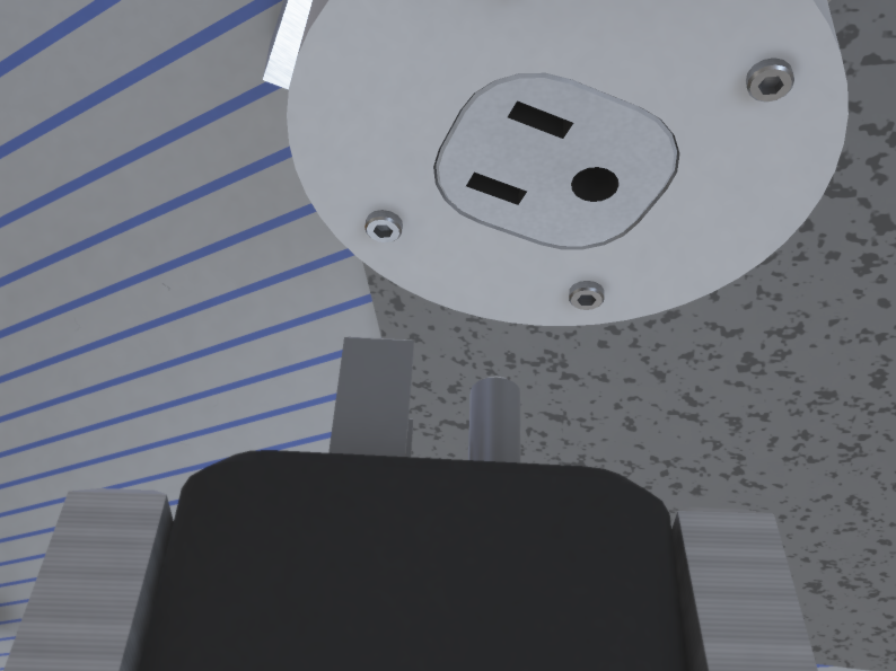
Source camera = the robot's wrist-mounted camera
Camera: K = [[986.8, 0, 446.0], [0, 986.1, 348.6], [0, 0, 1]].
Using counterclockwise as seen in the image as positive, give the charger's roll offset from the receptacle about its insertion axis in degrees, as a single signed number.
21
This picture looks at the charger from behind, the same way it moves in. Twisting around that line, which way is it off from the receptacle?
Counterclockwise.
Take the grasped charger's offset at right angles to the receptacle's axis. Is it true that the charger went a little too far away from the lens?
No
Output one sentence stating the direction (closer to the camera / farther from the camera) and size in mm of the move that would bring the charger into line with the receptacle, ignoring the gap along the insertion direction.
Move it 8.8 mm farther from the camera.
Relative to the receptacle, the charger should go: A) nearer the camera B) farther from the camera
B
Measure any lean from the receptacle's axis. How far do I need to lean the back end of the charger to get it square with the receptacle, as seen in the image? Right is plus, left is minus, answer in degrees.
-2°
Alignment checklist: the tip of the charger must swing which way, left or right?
right
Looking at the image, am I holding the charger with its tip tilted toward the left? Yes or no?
Yes
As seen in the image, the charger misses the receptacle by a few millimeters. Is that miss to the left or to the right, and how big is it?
To the left, 11.6 mm
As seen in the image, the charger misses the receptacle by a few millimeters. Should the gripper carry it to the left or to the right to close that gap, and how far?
To the right, 11.6 mm
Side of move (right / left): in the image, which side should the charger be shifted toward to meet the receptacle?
Right
